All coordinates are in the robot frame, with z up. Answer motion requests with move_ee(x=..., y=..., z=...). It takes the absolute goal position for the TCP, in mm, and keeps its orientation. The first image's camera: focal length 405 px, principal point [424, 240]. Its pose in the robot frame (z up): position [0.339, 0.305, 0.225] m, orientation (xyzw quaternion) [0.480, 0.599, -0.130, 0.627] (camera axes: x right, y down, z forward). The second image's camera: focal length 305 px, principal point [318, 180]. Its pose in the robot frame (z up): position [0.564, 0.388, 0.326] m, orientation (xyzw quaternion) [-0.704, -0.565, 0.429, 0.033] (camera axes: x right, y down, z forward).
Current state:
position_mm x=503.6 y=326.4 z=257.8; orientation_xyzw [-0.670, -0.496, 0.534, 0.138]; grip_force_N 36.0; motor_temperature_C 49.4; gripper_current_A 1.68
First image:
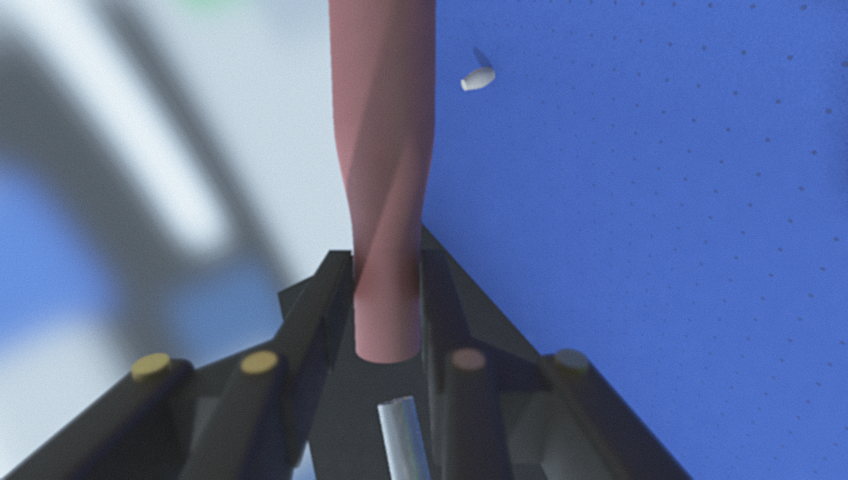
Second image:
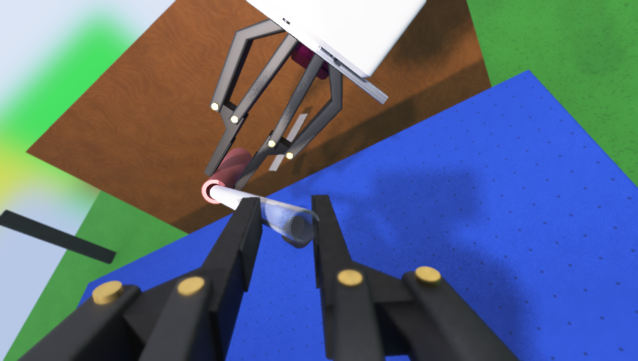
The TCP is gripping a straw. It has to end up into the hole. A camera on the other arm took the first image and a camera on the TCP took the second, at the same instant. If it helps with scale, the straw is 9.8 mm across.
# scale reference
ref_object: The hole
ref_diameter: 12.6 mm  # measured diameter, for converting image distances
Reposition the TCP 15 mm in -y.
move_ee(x=503.6, y=311.4, z=257.8)

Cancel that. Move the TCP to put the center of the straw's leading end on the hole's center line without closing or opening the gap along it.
move_ee(x=506.0, y=320.1, z=258.2)
